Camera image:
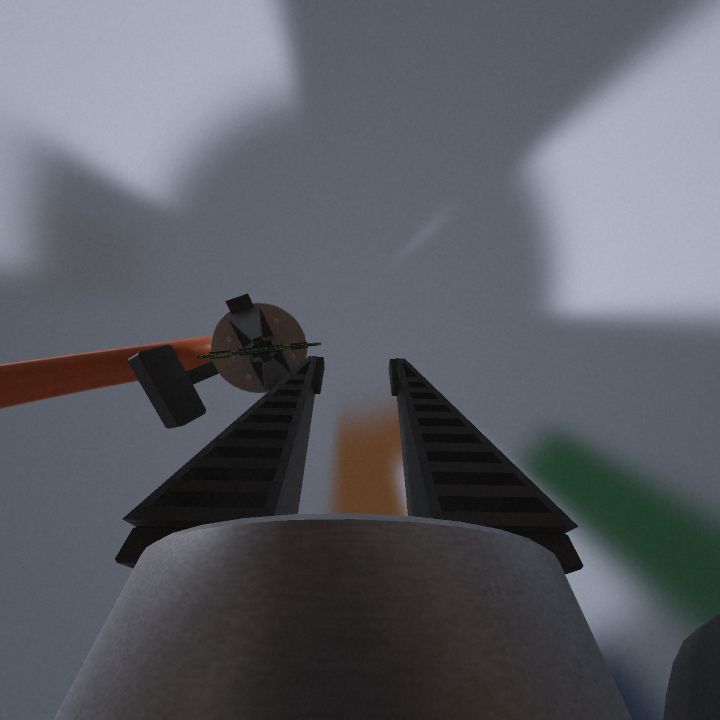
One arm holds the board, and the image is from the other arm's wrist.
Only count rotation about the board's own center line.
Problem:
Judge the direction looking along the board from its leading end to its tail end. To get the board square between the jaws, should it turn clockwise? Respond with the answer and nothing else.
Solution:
No
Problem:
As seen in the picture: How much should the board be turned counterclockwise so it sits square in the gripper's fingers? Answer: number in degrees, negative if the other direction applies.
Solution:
17
